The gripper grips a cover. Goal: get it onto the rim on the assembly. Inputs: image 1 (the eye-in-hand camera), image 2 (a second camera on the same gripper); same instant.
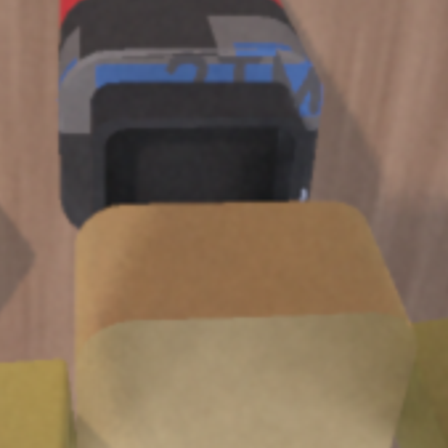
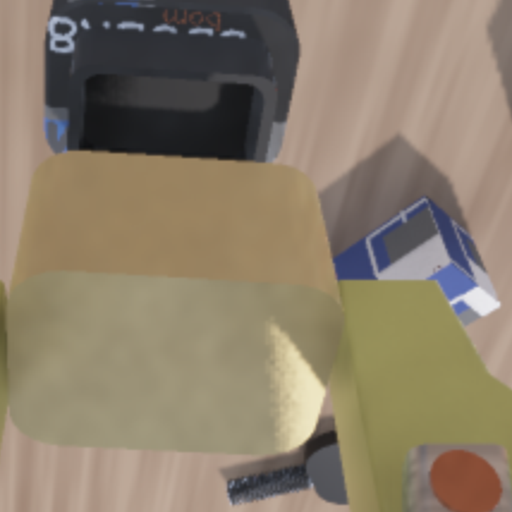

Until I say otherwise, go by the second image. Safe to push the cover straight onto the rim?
Yes. It's lined up and straight, so guide it straight on.
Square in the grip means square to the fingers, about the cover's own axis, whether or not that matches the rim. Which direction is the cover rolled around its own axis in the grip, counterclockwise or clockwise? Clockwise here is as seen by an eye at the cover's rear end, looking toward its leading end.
clockwise
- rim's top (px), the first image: [198, 192]
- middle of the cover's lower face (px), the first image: [220, 300]
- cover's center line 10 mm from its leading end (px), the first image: [233, 371]
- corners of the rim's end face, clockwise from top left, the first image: [91, 119], [311, 116], [293, 257], [91, 261]
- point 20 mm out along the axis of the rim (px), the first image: [221, 306]
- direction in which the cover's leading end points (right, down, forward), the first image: [0.01, -0.50, 0.86]
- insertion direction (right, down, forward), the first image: [0.01, -0.50, 0.86]
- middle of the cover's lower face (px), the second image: [169, 244]
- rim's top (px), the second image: [168, 137]
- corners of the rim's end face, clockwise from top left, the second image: [69, 62], [281, 77], [257, 204], [66, 192]
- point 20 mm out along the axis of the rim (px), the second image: [169, 254]
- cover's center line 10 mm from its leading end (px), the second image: [169, 318]
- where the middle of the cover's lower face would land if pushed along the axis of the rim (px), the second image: [168, 136]
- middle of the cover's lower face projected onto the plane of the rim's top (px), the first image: [198, 193]
